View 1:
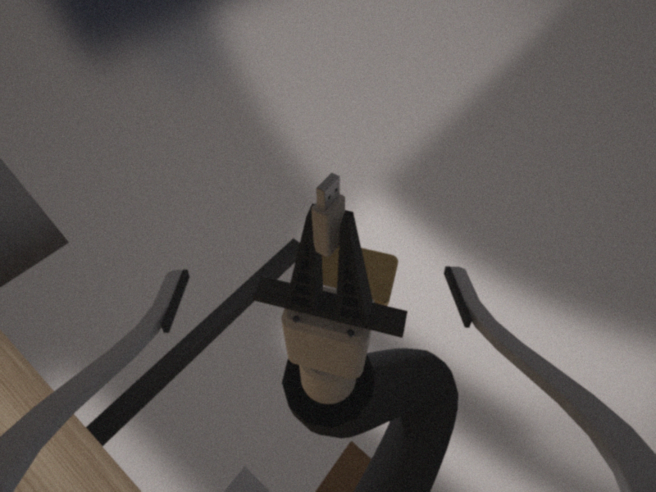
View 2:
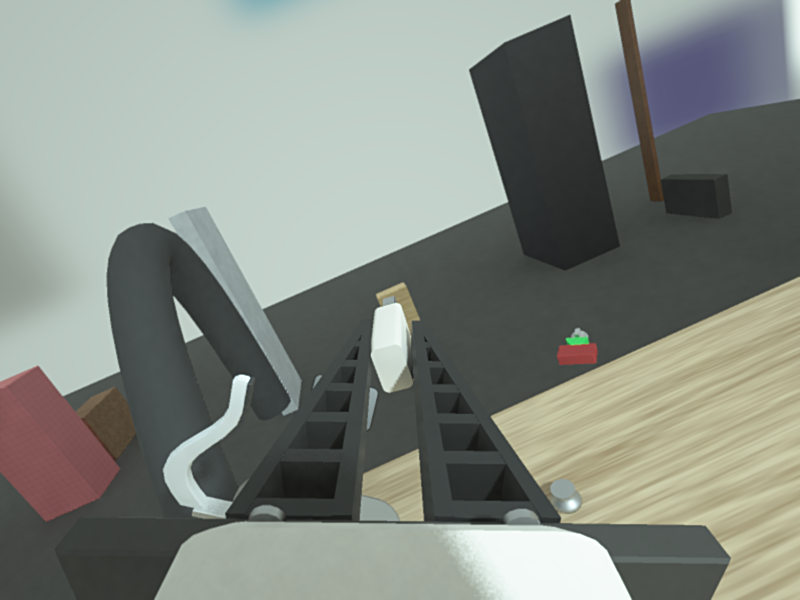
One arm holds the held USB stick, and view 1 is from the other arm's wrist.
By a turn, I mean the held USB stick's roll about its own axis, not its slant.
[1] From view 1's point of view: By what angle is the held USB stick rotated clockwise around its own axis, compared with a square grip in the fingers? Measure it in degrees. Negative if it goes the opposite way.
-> +18

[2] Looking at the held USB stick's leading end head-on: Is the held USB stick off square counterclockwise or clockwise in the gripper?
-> clockwise

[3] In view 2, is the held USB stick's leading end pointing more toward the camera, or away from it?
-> away
